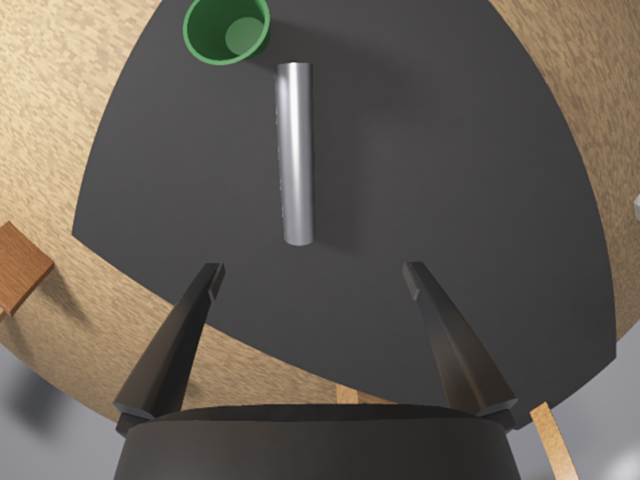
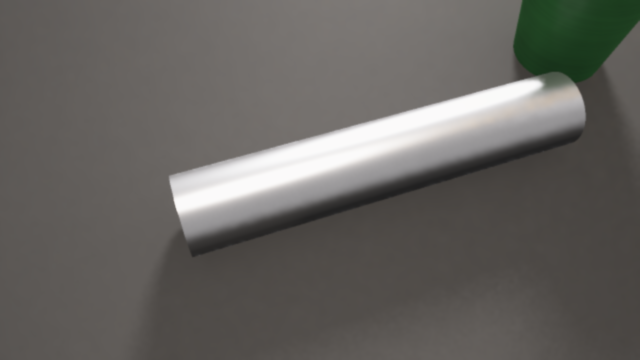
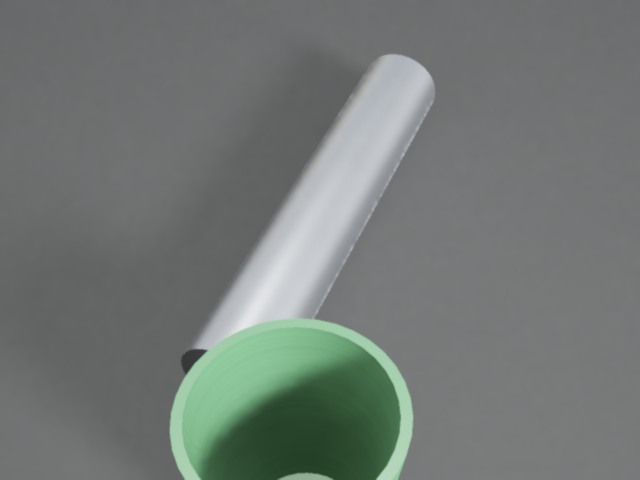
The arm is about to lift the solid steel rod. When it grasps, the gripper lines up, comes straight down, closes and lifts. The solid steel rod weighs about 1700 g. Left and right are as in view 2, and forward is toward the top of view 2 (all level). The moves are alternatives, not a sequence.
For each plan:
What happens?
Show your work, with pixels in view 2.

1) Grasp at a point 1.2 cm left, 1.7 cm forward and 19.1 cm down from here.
Open fingertips: (365, 80) and (425, 200)
Their height above the table: 3.2 cm
Way in: clear.
The fingers overlap it by 0.5 cm from their tips.
They meet a corner or a slope.
That's too steep for friction to hold.
Answer: It slips out of the fingers as they lift.

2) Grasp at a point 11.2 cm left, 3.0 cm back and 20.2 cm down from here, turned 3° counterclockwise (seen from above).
Open fingertips: (146, 170) and (185, 310)
Their height above the table: 2.1 cm
Way in: clear.
Between the pads: nothing. They close 0.5 cm to the side of it.
Answer: The fingers miss it, and close on air.
